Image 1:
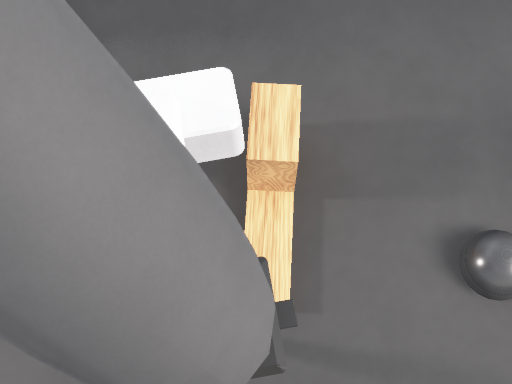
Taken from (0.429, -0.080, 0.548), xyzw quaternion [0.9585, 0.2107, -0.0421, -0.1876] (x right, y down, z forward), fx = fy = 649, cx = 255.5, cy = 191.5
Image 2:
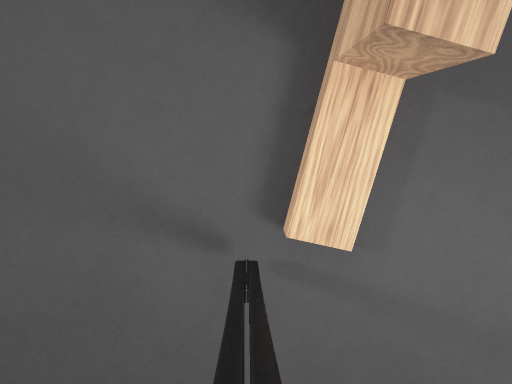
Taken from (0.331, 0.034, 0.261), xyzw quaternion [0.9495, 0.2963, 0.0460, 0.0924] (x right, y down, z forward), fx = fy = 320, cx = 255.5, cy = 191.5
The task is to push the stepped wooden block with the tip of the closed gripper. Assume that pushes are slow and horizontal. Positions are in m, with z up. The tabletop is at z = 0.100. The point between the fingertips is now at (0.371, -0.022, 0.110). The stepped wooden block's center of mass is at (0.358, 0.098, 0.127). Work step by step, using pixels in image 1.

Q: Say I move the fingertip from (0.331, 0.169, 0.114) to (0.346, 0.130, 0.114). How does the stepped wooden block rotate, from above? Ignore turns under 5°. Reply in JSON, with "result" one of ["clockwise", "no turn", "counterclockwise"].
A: Center of mass: (272, 166)
Path: (276, 84) to (274, 132)
The line of the push goes through the center of mass.
That leaves almost no lever to turn it.
Answer: {"result": "no turn"}
